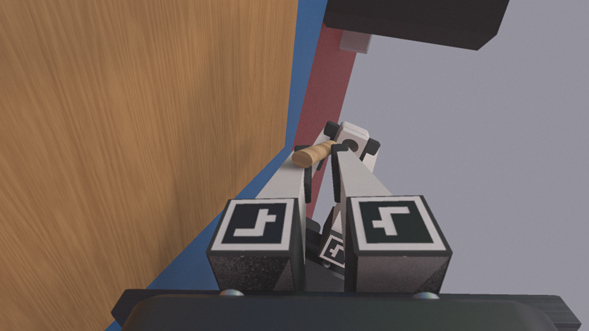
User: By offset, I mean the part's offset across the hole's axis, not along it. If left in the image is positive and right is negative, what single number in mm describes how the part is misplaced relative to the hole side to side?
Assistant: +9 mm
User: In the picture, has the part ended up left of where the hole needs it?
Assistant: Yes
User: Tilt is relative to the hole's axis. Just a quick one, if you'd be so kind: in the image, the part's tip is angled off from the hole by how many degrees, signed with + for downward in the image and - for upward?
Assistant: +7°
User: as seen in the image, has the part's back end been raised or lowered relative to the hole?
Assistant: it's been raised.
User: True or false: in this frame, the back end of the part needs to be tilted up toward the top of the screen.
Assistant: False
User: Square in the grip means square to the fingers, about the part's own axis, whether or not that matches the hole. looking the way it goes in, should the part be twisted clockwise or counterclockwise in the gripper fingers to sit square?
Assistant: counterclockwise
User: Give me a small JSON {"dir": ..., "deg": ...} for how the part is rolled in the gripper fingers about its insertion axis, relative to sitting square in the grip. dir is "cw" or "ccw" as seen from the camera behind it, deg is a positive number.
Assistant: {"dir": "cw", "deg": 20}
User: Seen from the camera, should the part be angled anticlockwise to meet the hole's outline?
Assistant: No
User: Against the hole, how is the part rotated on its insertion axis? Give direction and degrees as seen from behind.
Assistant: Anticlockwise 6°
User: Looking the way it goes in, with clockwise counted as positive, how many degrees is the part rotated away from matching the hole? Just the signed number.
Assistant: -6
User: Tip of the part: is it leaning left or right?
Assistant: Right.
